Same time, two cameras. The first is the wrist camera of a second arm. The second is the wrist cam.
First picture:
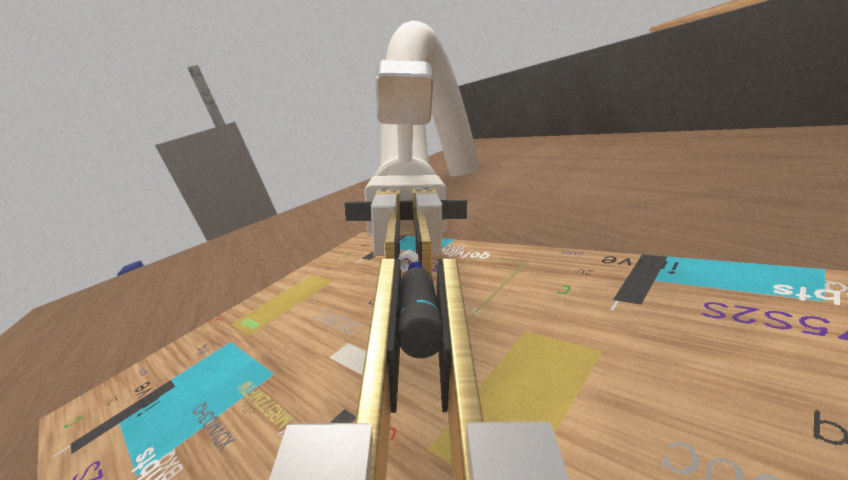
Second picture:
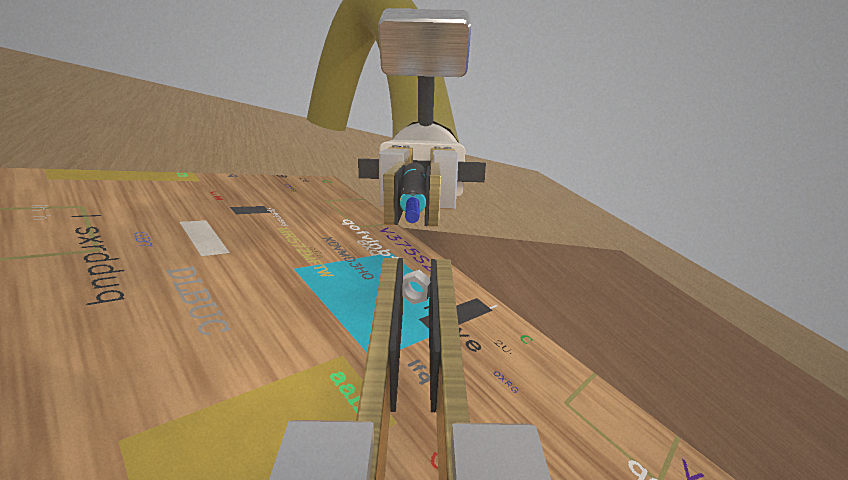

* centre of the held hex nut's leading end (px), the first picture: [406, 264]
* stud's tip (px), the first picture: [415, 268]
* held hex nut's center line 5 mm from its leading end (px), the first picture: [410, 259]
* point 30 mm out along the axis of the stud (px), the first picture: [413, 245]
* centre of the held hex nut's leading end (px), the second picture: [418, 283]
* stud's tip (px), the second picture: [412, 217]
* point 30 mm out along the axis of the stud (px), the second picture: [409, 256]
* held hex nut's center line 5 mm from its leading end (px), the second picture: [413, 290]
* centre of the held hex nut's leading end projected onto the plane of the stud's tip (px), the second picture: [419, 238]
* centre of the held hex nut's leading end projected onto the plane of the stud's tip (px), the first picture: [407, 291]

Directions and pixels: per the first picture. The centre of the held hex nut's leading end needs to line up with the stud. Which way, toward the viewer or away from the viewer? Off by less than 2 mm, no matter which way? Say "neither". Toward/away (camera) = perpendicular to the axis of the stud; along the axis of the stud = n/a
toward
